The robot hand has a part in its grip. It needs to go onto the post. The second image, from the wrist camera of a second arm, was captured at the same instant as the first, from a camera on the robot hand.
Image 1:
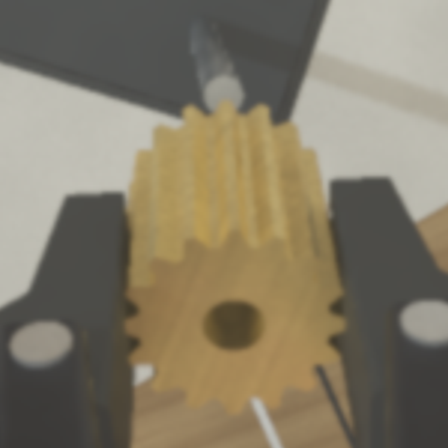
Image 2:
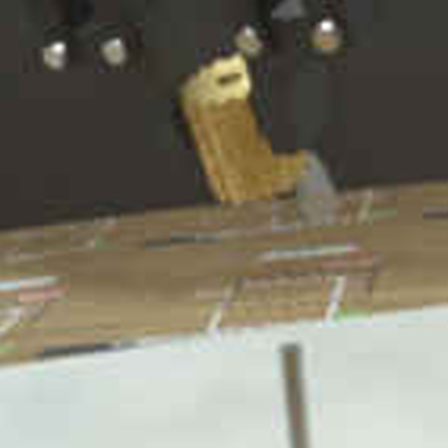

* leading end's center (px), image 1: (225, 184)
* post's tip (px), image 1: (223, 95)
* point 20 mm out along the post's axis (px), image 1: (234, 128)
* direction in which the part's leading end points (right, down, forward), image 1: [0.00, -0.41, 0.91]
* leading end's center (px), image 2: (261, 176)
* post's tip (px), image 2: (290, 347)
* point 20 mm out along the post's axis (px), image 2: (282, 259)
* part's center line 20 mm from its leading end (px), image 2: (233, 90)
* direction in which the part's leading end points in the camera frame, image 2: [0.22, 0.71, 0.67]
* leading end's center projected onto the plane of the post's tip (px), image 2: (277, 349)
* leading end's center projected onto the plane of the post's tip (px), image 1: (206, 108)

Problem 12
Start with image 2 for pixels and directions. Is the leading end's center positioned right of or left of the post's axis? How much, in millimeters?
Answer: left, 2.8 mm

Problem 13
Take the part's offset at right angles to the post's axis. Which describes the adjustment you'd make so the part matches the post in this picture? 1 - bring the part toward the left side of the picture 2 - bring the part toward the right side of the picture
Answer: 2

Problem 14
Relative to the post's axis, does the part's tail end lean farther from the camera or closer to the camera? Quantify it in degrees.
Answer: closer, 14°

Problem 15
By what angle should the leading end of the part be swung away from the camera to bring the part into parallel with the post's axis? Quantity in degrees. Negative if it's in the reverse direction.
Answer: -14

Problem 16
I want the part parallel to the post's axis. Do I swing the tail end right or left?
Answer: right
